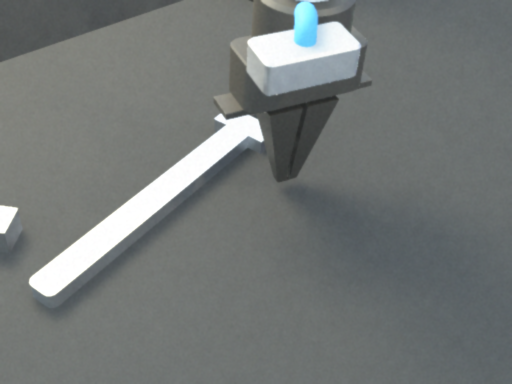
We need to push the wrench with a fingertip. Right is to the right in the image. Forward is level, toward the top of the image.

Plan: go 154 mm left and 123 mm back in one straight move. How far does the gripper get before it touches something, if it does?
About 163 mm
